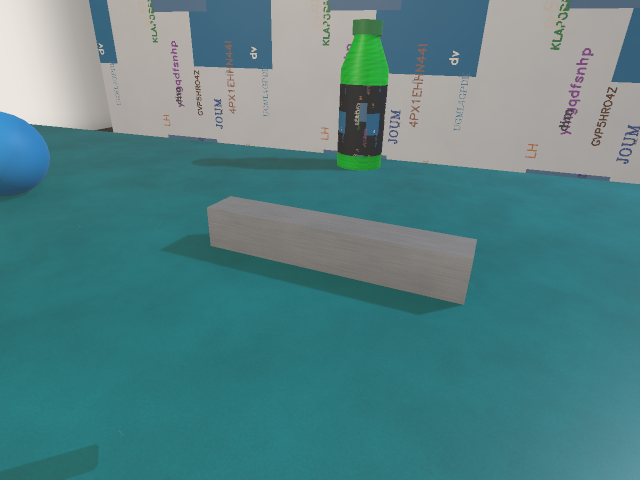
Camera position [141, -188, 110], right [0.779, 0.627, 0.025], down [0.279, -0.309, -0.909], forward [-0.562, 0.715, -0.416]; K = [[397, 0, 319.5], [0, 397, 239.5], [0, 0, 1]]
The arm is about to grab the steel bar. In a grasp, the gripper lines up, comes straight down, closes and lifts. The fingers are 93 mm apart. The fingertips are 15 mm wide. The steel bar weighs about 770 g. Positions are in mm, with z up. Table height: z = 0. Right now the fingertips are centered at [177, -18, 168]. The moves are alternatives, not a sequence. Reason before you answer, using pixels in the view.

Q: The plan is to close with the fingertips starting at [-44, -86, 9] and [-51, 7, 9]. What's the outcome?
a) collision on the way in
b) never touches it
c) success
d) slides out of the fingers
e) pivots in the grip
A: Open fingertips: [168, 255] and [278, 209]
Their height above the table: 9 mm
Way in: clear.
The fingers overlap it by 17 mm from their tips.
Width at the pads: 27 mm
Once gripped, the pads press on it about 5° from head-on.
Weight: about 770 g
Center of mass: [331, 242], 69 mm horizontally from the middle of where it's gripped
That's more twist than the pads can resist.
Answer: e

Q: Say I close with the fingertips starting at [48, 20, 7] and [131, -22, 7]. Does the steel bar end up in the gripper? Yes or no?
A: Open fingertips: [409, 245] and [541, 333]
Their height above the table: 7 mm
Way in: clear.
The fingers overlap it by 19 mm from their tips.
They meet a corner or a slope.
That's too steep for friction to hold.
Answer: No

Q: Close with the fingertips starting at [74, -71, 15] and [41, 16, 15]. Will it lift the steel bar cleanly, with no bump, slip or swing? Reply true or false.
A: Open fingertips: [364, 317] and [397, 232]
Their height above the table: 15 mm
Way in: clear.
The fingers overlap it by 11 mm from their tips.
Width at the pads: 28 mm
Once gripped, the pads press on it about 15° from head-on.
Weight: about 770 g
Center of mass: [331, 242], 35 mm horizontally from the middle of where it's gripped
That's more twist than the pads can resist.
Answer: false

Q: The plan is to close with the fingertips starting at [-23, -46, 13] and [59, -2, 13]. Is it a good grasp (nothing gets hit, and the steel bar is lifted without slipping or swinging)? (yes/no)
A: Open fingertips: [249, 237] and [410, 253]
Their height above the table: 13 mm
Way in: a finger hits the steel bar at [426, 240].
Answer: no

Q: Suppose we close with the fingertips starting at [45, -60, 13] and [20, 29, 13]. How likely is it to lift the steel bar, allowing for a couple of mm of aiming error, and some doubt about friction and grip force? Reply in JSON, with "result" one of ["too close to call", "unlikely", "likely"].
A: Open fingertips: [324, 286] and [378, 220]
Their height above the table: 13 mm
Way in: clear.
The fingers overlap it by 13 mm from their tips.
Width at the pads: 24 mm
Once gripped, the pads press on it head-on.
Weight: about 770 g
Center of mass: [331, 242], 16 mm horizontally from the middle of where it's gripped
The pads can hold that.
Answer: {"result": "likely"}
